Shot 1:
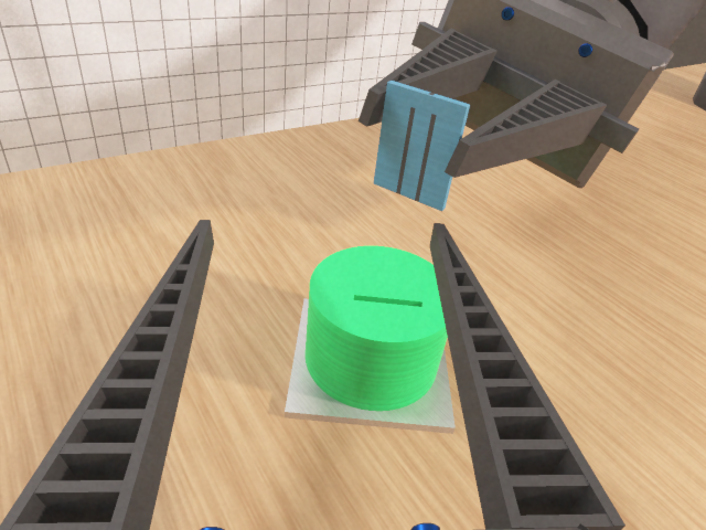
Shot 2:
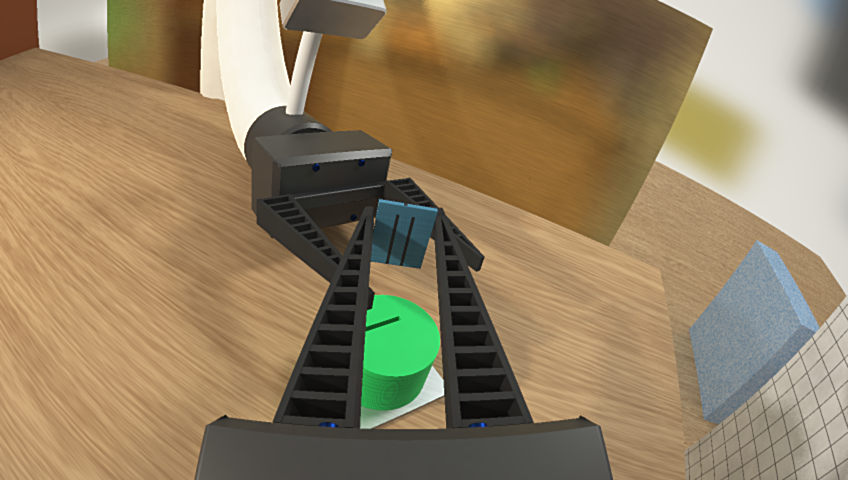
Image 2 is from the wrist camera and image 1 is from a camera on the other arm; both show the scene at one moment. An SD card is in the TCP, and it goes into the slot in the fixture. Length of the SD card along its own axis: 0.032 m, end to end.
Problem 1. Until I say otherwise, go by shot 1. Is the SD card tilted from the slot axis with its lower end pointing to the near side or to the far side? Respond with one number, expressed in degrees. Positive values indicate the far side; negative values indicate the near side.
0
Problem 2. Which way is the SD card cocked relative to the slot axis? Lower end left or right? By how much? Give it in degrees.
0°
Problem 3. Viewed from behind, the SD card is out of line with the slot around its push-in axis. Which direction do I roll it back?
Counterclockwise
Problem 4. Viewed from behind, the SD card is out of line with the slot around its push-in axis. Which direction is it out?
Clockwise
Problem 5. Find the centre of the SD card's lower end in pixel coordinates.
(408, 196)
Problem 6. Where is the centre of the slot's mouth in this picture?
(388, 300)
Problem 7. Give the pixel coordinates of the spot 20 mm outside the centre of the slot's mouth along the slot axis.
(396, 255)
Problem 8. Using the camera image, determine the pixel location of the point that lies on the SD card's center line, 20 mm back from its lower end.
(419, 134)
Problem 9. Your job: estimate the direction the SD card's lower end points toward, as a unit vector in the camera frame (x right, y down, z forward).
[-0.10, 0.79, 0.60]
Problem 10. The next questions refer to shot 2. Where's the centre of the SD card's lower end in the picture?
(394, 263)
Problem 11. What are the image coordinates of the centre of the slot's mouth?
(380, 324)
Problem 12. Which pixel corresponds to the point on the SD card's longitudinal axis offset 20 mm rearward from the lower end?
(402, 228)
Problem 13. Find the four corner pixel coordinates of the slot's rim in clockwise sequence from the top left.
(358, 329), (399, 315), (401, 319), (360, 333)
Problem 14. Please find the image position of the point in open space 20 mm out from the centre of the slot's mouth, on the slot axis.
(386, 298)
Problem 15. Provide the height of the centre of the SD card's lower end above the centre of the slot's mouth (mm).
42.7
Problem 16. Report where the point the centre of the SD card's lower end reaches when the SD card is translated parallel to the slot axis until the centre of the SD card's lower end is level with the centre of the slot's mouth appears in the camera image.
(380, 324)
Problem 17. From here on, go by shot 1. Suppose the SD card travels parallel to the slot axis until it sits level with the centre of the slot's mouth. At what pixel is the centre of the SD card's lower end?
(388, 301)
